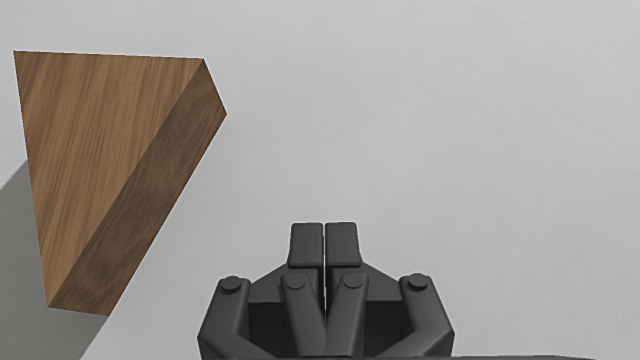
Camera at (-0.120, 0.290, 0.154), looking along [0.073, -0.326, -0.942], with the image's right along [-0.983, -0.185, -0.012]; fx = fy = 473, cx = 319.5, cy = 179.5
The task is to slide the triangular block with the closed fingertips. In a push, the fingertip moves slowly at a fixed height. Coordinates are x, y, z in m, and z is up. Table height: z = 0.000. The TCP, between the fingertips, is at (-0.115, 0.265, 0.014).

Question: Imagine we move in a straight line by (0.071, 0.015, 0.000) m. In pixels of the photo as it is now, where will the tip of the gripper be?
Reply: (81, 263)

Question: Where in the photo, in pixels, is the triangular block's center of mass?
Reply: (116, 153)

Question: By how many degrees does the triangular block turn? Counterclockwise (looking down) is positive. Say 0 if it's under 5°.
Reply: -30
